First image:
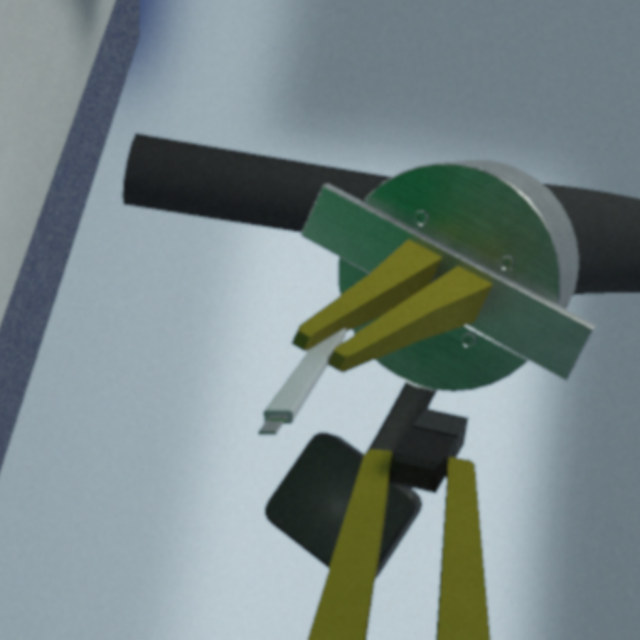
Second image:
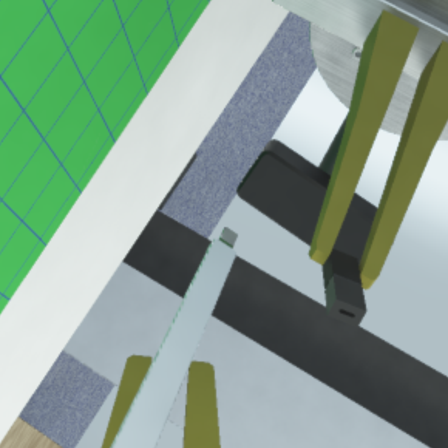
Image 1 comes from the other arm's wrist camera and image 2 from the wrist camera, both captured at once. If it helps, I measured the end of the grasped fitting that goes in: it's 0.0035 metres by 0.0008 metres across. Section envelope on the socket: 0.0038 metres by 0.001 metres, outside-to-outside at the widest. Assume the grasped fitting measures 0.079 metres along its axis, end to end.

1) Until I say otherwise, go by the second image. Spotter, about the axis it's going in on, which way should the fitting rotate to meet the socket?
Counterclockwise
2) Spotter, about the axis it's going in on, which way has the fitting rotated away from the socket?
Clockwise
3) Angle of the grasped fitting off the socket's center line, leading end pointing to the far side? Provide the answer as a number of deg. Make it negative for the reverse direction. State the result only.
4
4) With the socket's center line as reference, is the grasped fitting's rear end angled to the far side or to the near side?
Near side
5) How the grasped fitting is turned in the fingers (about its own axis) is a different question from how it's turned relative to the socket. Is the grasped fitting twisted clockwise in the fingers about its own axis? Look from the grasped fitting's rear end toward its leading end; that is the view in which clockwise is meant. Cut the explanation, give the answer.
Yes
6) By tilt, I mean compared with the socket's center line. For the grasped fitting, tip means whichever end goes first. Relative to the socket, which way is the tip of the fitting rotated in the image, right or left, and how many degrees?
Right, 8 degrees
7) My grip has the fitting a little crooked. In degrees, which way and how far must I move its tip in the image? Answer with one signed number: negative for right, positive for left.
8°
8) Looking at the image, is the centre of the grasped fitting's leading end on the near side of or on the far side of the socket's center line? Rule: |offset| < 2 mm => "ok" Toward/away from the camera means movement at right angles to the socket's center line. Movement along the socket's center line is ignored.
Near side
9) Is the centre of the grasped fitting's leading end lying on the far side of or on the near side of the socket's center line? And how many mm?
Near side, 21.4 mm
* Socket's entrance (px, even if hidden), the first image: [445, 426]
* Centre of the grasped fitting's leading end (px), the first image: [267, 433]
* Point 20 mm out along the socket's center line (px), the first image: [466, 394]
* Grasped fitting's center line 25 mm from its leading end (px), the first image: [294, 392]
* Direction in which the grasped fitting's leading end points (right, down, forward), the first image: [-0.05, 0.08, -1.00]
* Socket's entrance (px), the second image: [347, 313]
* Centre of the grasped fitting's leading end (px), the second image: [231, 231]
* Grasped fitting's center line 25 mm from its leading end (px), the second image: [206, 285]
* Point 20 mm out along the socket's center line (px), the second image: [355, 369]
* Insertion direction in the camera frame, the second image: [0.10, -0.35, 0.93]
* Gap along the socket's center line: 0.4 mm
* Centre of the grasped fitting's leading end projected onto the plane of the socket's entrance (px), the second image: [231, 230]
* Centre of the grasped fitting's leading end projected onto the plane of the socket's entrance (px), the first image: [266, 434]
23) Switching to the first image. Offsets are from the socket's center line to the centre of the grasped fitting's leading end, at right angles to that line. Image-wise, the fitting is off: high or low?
Low
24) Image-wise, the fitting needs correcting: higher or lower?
Higher
